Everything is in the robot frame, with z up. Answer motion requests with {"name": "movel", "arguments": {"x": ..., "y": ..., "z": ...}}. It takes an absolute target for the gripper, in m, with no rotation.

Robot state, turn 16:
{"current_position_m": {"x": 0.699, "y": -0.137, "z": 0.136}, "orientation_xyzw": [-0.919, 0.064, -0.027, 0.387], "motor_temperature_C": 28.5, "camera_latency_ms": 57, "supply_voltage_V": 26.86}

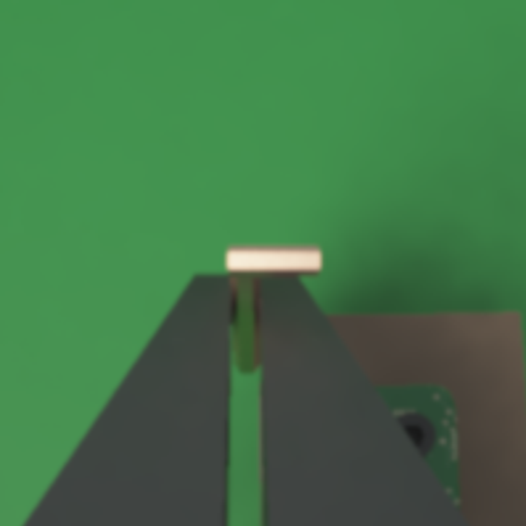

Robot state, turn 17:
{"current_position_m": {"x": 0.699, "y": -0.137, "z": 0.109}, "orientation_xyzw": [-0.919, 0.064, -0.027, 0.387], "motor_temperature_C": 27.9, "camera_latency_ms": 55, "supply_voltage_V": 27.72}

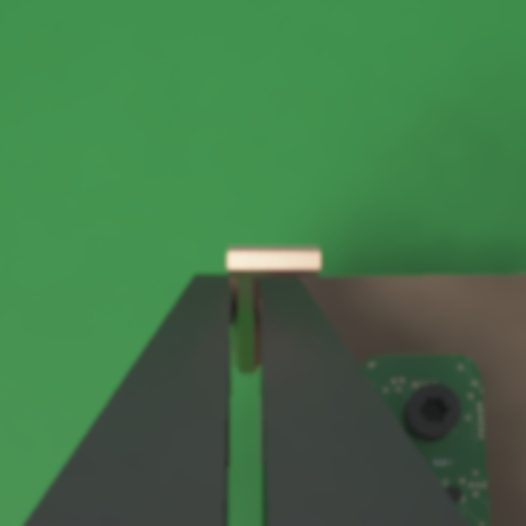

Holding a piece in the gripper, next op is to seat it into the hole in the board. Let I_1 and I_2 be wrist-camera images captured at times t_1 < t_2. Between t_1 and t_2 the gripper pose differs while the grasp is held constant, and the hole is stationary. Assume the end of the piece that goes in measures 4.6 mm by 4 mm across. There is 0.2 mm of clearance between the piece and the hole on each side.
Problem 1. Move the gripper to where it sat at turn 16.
{"name": "movel", "arguments": {"x": 0.699, "y": -0.137, "z": 0.136}}
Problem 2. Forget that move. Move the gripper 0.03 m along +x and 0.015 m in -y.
{"name": "movel", "arguments": {"x": 0.729, "y": -0.152, "z": 0.109}}
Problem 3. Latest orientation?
[-0.919, 0.064, -0.027, 0.387]
